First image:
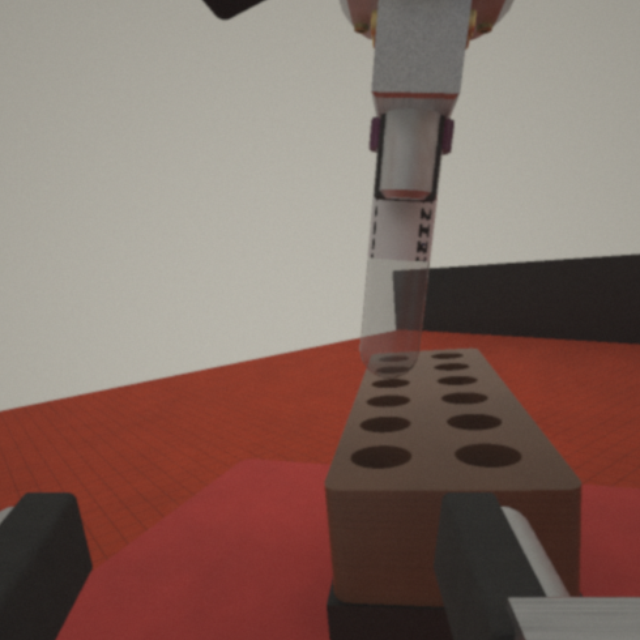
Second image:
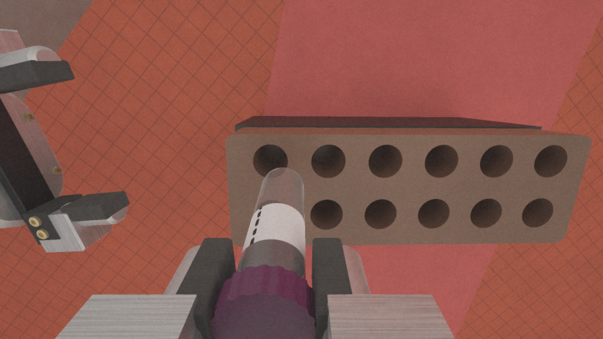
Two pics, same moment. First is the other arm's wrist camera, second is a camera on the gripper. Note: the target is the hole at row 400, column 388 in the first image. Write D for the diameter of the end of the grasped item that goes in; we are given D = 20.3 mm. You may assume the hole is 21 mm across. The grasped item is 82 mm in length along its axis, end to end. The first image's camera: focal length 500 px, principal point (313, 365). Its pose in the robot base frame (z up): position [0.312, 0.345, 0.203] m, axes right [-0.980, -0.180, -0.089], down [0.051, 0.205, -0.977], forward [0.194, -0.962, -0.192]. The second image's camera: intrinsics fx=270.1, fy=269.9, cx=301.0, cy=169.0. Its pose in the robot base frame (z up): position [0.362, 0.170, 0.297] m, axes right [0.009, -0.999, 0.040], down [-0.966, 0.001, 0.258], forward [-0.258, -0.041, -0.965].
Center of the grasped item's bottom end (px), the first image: (386, 376)
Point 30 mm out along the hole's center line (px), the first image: (384, 339)
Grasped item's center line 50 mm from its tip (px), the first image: (401, 228)
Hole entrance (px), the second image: (385, 161)
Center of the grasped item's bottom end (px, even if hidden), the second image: (284, 179)
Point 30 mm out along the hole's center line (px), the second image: (405, 175)
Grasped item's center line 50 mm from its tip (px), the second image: (275, 243)
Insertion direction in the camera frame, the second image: [-0.04, -0.26, 0.97]
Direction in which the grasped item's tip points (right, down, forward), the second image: [0.00, -0.41, 0.91]
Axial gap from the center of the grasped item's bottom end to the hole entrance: 2.59 cm
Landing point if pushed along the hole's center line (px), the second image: (285, 166)
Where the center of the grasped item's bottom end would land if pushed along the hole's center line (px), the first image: (390, 447)
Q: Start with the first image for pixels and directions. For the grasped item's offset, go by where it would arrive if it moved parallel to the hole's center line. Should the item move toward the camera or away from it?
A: away
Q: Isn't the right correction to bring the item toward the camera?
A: No
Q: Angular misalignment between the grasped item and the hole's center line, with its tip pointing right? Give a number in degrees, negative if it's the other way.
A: -9
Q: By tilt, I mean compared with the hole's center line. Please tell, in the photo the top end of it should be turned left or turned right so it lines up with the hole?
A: left
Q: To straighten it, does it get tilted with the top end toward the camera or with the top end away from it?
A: Top away
